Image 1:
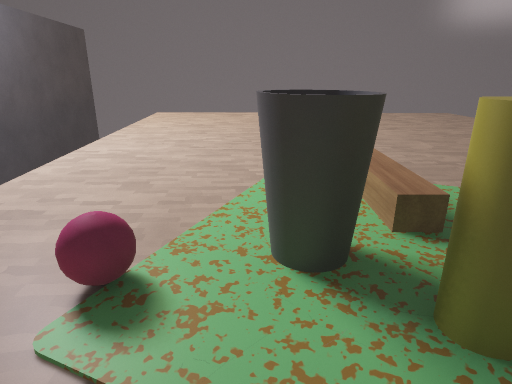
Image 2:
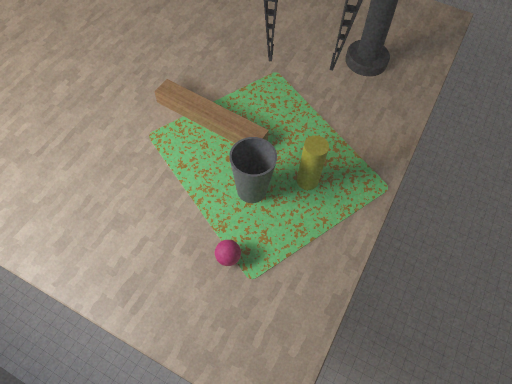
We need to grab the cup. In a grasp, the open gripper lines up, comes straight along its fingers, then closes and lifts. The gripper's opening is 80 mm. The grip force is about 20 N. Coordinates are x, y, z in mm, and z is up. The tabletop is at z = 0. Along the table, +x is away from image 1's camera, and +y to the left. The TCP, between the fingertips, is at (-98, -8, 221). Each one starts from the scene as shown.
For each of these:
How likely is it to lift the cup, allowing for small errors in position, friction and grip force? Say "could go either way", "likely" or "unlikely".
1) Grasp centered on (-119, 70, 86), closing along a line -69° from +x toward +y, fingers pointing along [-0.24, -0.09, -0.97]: unlikely
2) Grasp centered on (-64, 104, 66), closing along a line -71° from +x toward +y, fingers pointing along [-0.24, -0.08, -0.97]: unlikely
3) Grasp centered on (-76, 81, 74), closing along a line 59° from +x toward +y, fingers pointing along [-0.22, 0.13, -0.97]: likely
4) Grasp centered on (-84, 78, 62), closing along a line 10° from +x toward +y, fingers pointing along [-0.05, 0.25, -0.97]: likely
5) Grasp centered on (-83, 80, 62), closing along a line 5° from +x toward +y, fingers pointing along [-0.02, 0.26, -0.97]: likely
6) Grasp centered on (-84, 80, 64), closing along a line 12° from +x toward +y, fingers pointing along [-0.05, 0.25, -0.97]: likely
